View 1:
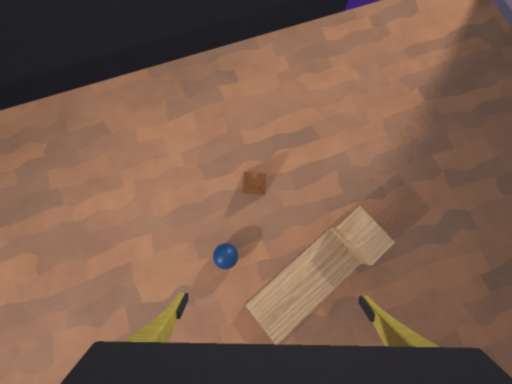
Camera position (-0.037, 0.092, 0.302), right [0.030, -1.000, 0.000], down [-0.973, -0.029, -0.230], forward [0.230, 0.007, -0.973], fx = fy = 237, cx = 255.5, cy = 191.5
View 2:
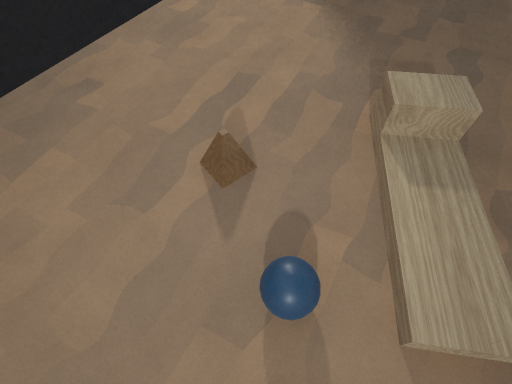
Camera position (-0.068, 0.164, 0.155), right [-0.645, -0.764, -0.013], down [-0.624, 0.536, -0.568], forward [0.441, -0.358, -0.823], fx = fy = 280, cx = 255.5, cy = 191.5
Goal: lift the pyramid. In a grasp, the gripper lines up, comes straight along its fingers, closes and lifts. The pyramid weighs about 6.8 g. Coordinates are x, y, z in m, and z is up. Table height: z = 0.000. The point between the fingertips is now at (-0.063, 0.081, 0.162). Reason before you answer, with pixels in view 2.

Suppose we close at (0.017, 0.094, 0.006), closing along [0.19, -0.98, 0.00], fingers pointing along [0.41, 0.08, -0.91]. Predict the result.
Open fingertips: (207, 232) and (296, 142)
Their height above the table: 0.006 m
Way in: clear.
Between the pads: nothing. They close 0.018 m to the side of it.
Answer: The fingers miss it, and close on air.
